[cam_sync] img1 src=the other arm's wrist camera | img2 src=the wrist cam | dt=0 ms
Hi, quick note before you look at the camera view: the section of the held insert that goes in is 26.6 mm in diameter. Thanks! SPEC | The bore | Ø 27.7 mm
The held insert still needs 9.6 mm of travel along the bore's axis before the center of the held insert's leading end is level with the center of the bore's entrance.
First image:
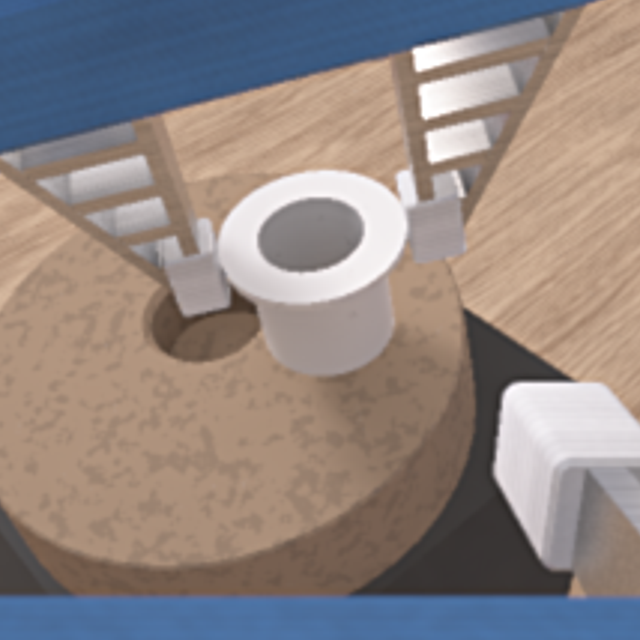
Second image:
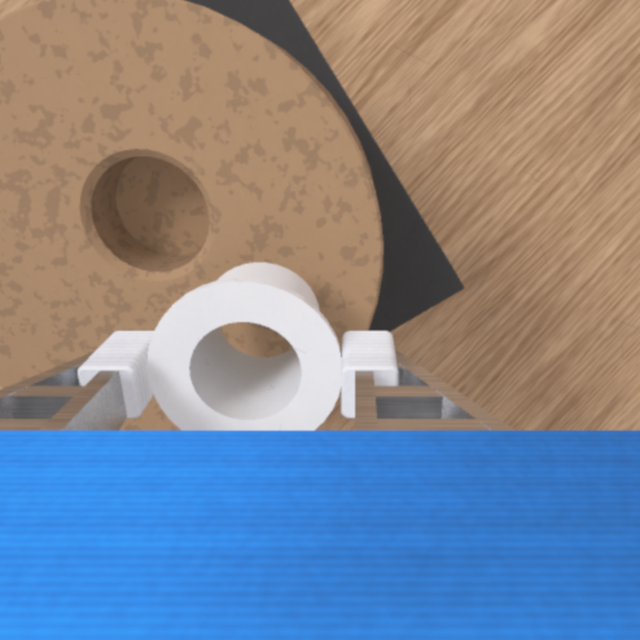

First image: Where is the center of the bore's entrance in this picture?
(207, 310)
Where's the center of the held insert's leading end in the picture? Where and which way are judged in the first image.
(328, 325)
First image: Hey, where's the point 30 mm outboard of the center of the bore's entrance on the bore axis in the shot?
(172, 216)
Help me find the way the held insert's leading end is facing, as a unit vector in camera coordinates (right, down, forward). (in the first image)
[0.24, 0.67, 0.71]
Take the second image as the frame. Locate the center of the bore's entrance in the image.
(147, 217)
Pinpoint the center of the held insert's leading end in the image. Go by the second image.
(262, 317)
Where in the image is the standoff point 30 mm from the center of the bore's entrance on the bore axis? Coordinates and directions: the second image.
(90, 254)
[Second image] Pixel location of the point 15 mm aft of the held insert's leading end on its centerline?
(253, 345)
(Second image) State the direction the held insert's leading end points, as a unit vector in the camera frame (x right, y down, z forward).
[-0.04, -0.36, 0.93]
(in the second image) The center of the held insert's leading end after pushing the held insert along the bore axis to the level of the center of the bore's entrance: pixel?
(268, 302)
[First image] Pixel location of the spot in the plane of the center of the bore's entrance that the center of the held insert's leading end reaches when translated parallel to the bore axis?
(336, 355)
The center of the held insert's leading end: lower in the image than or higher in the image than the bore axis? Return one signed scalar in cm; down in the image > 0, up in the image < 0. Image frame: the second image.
2.11
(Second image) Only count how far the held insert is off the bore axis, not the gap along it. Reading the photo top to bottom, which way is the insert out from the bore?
Toward the bottom
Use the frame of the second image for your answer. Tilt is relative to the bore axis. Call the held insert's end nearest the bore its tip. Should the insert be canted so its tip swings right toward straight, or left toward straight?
Right
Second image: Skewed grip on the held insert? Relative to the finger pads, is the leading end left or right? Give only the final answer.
Left
